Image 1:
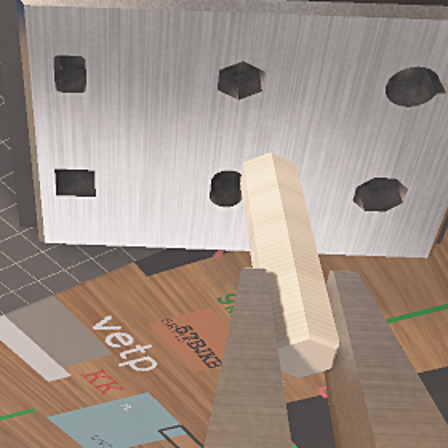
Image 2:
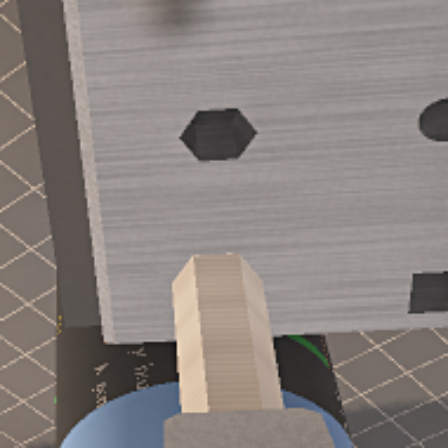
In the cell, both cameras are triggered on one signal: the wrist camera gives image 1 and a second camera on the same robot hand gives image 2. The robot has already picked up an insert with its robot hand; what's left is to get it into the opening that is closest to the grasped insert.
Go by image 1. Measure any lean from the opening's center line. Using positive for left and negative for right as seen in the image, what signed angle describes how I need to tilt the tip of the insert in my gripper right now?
-2°
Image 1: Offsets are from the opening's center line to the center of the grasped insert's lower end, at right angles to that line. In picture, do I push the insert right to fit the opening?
No
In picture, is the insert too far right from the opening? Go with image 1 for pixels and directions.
Yes
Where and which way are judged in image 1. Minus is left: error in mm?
2.4 mm
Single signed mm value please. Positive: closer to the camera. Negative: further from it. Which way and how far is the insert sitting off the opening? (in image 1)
2.8
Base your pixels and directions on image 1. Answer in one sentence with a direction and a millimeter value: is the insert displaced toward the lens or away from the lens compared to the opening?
It is displaced 2.8 mm toward the lens.
